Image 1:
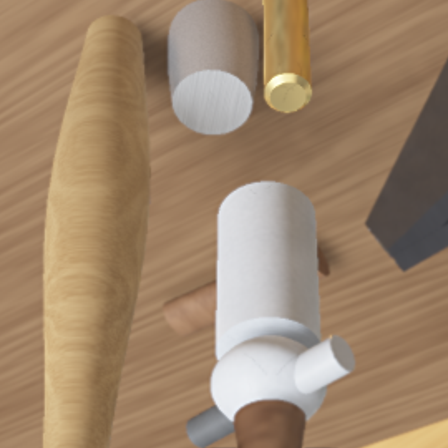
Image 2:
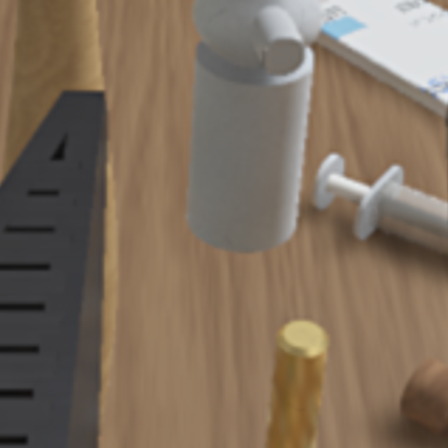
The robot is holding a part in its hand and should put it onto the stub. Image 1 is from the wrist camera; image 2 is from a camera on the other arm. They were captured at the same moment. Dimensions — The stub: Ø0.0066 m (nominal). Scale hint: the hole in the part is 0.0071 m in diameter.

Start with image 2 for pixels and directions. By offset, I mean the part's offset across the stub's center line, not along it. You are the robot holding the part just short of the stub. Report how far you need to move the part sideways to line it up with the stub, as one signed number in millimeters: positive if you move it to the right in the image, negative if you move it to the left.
+9.2 mm
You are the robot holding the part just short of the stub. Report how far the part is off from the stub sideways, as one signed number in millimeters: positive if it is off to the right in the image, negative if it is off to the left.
-9.2 mm
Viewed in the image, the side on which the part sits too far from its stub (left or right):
Left
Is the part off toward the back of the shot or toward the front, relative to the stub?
Toward the back
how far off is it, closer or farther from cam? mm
farther, 7.7 mm
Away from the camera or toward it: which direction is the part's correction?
Toward the camera.
